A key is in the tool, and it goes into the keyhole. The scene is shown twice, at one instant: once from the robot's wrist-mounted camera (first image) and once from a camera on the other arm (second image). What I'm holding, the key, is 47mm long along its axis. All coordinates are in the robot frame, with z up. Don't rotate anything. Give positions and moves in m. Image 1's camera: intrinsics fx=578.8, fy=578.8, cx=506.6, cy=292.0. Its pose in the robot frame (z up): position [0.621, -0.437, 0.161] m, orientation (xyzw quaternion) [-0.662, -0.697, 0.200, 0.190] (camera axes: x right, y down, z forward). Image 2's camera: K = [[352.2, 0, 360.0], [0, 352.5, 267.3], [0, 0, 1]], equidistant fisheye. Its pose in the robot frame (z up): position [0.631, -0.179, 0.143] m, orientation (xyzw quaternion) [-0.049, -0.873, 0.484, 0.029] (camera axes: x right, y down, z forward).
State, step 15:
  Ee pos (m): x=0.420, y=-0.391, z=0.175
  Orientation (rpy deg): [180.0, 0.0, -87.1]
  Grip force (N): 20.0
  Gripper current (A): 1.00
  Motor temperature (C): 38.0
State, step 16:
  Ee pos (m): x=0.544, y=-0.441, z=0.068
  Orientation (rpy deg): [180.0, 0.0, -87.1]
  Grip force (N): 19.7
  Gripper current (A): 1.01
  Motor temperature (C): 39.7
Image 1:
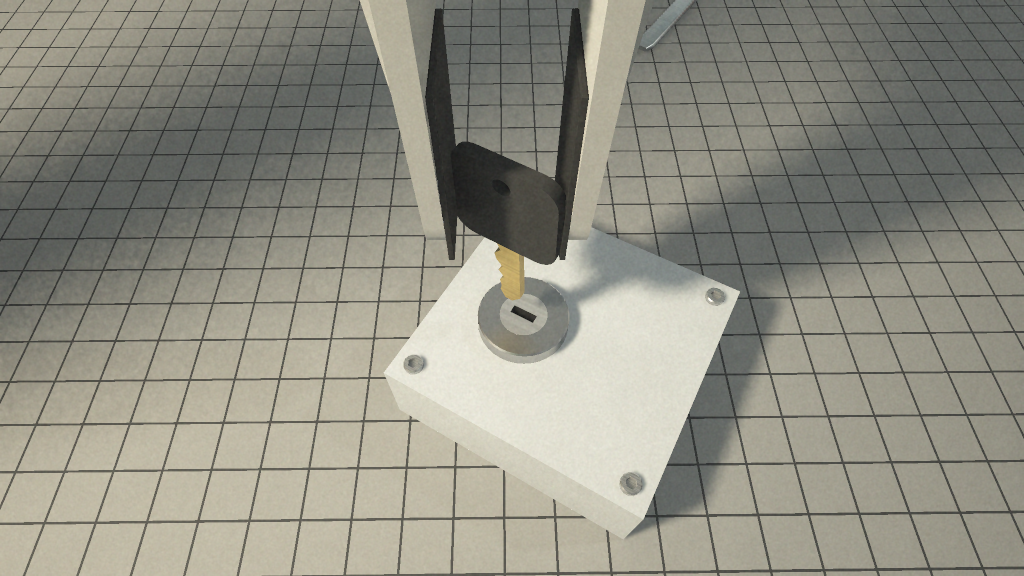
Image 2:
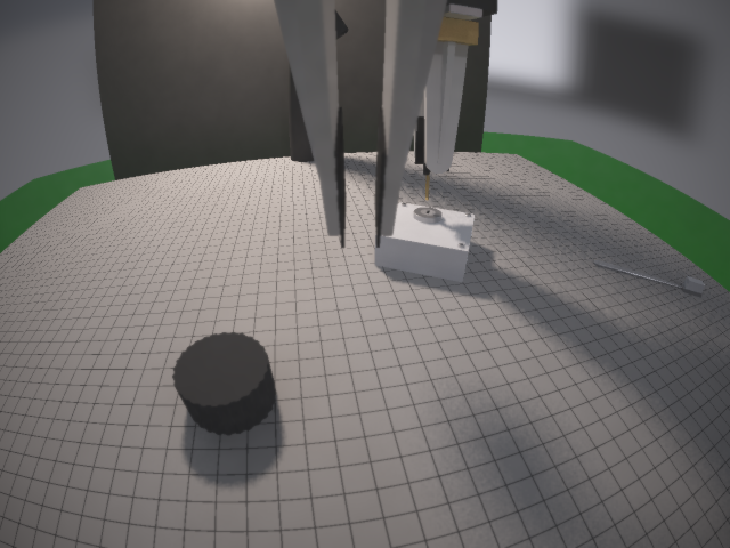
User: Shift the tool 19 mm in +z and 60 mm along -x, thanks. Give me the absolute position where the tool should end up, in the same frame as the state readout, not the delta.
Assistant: x=0.484, y=-0.441, z=0.087
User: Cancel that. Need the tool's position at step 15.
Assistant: x=0.420, y=-0.391, z=0.175
